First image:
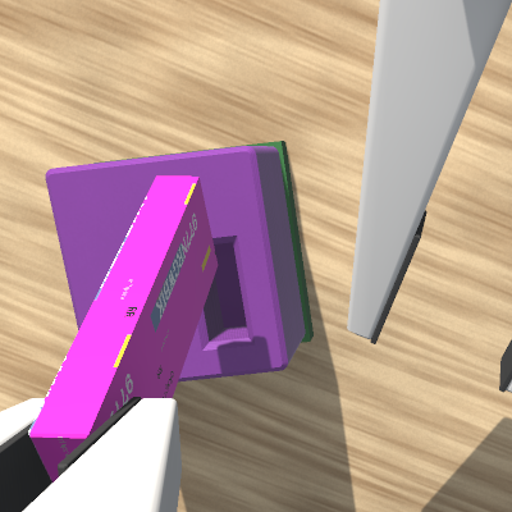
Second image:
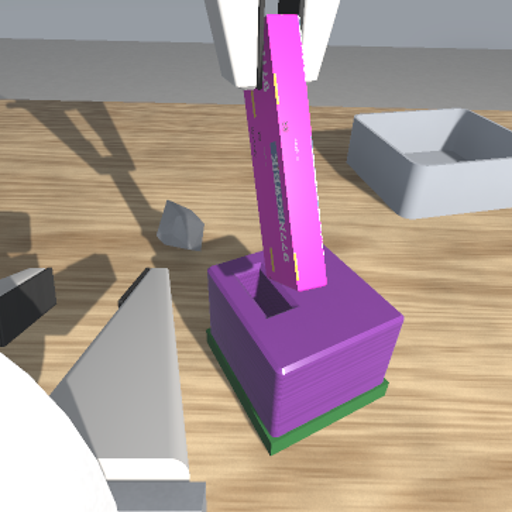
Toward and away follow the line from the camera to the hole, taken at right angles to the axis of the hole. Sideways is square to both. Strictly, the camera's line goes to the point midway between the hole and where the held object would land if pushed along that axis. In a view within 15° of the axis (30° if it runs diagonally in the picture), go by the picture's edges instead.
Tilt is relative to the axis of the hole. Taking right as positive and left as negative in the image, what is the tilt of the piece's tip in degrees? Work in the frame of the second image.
11°
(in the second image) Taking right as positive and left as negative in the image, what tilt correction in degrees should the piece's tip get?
-11°
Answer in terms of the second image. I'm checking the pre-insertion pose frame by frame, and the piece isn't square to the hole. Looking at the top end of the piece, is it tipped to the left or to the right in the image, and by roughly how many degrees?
To the left, about 11°
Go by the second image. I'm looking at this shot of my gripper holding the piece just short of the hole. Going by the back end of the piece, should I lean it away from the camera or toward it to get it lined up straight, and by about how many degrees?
Toward the camera, 27°
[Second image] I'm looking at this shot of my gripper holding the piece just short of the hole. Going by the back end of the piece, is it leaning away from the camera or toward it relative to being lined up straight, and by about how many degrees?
Away from the camera, 27°
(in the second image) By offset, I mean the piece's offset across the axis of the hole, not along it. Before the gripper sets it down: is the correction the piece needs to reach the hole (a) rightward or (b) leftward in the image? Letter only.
b
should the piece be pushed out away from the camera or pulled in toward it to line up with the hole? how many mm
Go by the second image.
pushed out away from the camera, 19.5 mm
